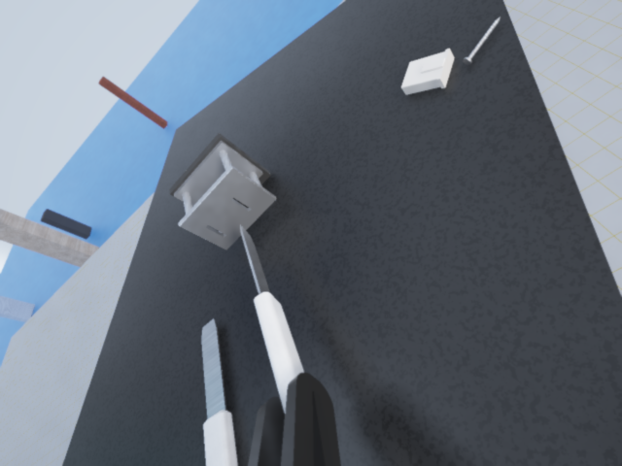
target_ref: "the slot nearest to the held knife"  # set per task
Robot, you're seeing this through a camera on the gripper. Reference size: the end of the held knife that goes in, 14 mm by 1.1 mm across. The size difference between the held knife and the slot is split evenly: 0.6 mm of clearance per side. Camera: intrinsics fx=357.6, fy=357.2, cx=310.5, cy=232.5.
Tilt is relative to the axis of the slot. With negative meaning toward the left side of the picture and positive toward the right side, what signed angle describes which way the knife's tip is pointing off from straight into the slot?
+2°

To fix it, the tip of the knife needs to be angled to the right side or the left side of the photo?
It needs to be angled to the left side.
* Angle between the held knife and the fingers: 26°

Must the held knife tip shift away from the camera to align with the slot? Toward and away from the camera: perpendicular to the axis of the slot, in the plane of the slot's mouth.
No

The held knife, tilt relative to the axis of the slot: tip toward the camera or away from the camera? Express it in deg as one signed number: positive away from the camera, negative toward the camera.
2

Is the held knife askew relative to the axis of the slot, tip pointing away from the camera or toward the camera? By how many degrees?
Away, 2°
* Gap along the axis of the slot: 20.1 mm

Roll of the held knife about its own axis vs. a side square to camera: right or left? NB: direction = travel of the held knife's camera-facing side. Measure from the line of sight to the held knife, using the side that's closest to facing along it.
Left
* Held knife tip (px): (245,230)

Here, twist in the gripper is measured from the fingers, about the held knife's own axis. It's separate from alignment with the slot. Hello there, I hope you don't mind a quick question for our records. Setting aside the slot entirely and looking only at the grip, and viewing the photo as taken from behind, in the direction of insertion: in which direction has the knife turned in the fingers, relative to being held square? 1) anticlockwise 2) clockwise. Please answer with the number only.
2

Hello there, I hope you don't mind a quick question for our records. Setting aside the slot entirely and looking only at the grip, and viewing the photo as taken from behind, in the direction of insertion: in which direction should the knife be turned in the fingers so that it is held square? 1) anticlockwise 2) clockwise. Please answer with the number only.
1
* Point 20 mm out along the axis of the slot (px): (248,223)
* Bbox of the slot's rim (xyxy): [231, 197, 251, 211]
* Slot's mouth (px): (241,204)

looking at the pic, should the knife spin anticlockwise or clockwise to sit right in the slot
anticlockwise

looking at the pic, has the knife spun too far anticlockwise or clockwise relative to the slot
clockwise
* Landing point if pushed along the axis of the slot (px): (238,211)
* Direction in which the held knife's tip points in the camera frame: [-0.32, -0.59, 0.75]
